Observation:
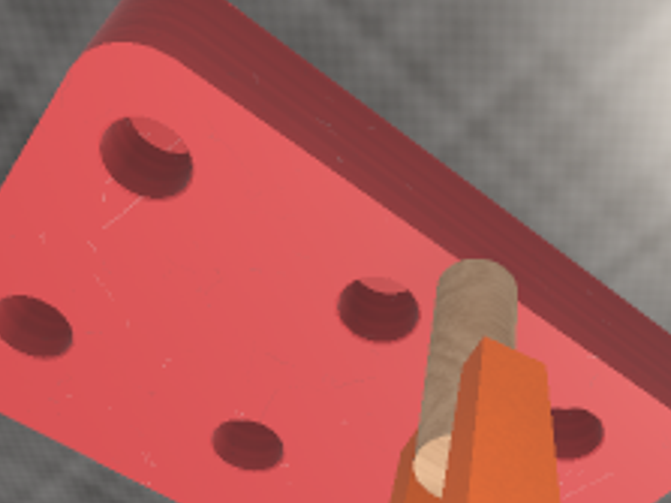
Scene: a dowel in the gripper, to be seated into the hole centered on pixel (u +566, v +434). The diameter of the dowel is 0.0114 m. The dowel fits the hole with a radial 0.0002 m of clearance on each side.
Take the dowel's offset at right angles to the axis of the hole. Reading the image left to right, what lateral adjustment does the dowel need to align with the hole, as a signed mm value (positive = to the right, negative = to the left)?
+13.9 mm
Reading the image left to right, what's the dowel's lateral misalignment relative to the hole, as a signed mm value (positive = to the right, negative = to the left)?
-13.9 mm
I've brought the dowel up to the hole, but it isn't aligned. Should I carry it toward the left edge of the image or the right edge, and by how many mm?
The right edge, 13.9 mm
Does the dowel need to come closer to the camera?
No.
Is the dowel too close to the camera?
Yes.
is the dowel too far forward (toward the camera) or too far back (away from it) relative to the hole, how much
too far forward, 28.5 mm
